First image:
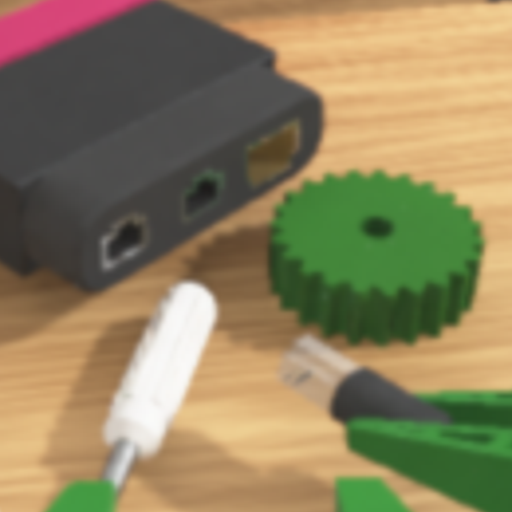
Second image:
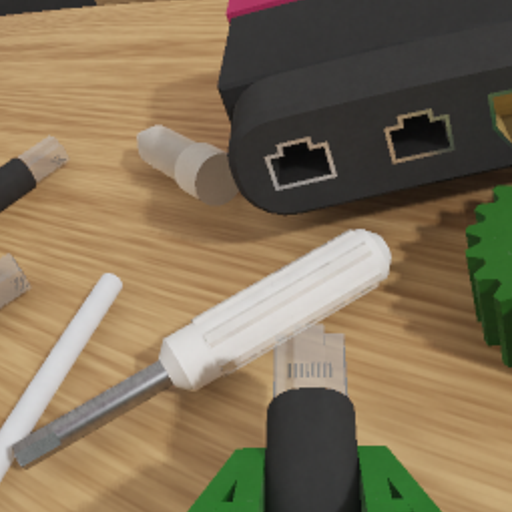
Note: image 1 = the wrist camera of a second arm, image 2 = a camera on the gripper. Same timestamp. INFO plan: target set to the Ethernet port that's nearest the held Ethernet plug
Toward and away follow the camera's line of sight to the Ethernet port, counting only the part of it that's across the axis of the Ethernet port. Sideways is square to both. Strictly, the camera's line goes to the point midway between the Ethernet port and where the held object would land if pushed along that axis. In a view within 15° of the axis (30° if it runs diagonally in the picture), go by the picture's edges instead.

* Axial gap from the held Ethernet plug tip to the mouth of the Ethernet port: 54.6 mm
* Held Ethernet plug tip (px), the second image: x=309, y=347
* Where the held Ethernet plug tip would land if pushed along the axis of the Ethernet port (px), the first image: x=126, y=253
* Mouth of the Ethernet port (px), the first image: x=125, y=242
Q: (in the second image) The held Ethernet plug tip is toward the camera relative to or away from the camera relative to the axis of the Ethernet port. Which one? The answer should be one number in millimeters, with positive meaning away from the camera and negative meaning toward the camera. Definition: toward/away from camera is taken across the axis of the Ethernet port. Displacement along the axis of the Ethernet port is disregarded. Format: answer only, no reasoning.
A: 3.5
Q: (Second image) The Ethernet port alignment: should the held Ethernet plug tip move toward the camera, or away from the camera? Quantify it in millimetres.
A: Toward, 3.5 mm
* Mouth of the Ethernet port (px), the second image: x=301, y=166
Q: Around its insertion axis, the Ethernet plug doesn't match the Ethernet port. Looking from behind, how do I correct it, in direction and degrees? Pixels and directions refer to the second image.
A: Counter-clockwise by 14°
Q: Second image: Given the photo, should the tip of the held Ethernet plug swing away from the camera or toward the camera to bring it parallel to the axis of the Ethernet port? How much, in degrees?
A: 0 degrees
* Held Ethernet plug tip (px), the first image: x=295, y=358
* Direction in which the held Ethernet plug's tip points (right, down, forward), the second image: [0.00, -0.63, 0.77]
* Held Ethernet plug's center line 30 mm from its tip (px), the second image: x=312, y=488
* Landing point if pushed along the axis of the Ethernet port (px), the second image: x=306, y=179
